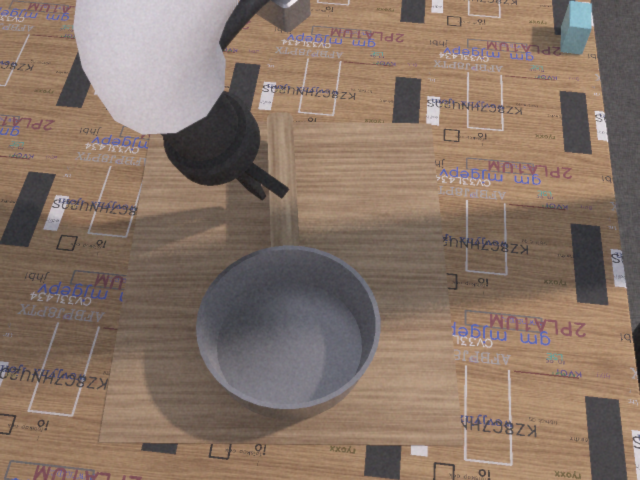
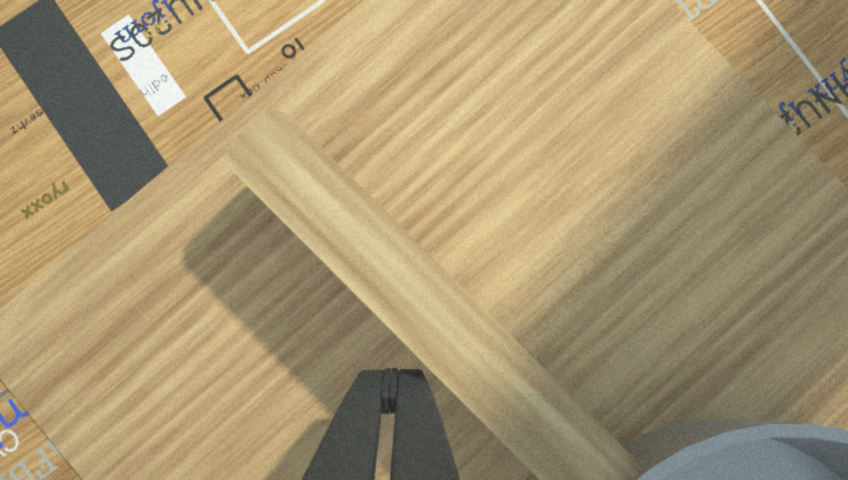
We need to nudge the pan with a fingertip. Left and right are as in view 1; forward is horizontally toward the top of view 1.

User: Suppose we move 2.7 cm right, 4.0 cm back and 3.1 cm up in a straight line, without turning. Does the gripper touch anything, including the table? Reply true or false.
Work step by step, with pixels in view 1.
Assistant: Path of the gripper's tip: [256, 193] to [288, 210]
Height above the table: 2.4 cm to 5.5 cm
After 0.7 cm, a finger hits the pan at [269, 198].
Answer: true
